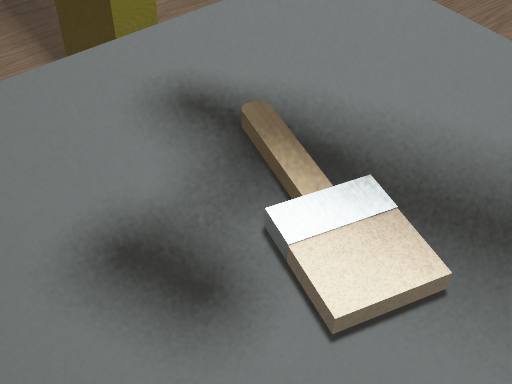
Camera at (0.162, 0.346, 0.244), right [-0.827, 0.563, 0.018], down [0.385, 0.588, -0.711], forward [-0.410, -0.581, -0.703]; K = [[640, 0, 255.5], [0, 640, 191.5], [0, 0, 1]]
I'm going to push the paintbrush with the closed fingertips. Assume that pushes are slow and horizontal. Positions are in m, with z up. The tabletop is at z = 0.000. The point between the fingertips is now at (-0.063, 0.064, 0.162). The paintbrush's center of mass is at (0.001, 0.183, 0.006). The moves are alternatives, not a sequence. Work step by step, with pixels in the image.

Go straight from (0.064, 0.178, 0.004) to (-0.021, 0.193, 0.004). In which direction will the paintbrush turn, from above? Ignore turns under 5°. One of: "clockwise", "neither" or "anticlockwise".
Center of mass: (328, 213)
Path: (218, 263) to (374, 210)
Looking along the push, its line passes 0.006 m right of the center of mass.
Pushing on the right turns it counterclockwise.
Answer: anticlockwise

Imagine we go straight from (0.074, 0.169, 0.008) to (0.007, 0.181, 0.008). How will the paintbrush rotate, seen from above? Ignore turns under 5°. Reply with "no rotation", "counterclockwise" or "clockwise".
Center of mass: (328, 213)
Path: (191, 254) to (317, 212)
Looking along the push, its line passes 0.001 m left of the center of mass.
That leaves almost no lever to turn it.
Answer: no rotation

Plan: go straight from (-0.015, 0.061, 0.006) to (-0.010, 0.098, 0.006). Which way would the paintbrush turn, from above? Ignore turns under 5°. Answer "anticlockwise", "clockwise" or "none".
Center of mass: (328, 213)
Path: (227, 86) to (252, 119)
Looking along the push, its line passes 0.001 m right of the center of mass.
That leaves almost no lever to turn it.
Answer: none

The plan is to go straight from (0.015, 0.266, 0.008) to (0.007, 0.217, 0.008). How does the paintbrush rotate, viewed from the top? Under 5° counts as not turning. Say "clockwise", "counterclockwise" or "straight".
Center of mass: (328, 213)
Path: (425, 342) to (363, 259)
The line of the push goes through the center of mass.
That leaves almost no lever to turn it.
Answer: straight
